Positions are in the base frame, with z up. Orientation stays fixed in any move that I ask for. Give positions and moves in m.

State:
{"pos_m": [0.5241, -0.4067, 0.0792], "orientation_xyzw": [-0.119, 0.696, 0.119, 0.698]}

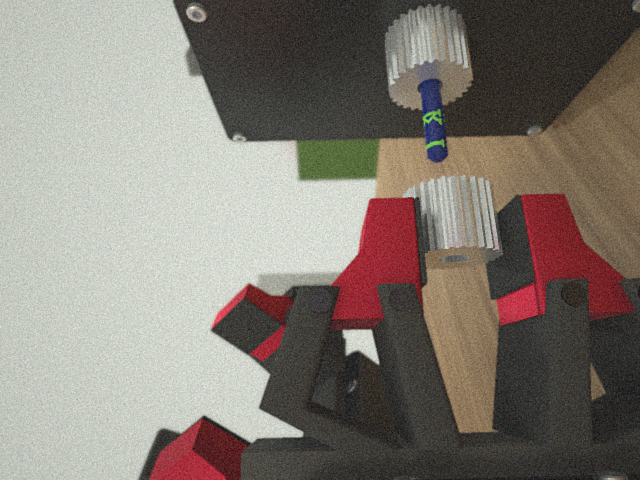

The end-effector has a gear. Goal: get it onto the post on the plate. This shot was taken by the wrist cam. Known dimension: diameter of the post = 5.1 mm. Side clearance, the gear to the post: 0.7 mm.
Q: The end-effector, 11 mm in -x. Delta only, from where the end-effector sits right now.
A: [-0.0110, 0.0000, 0.0000]
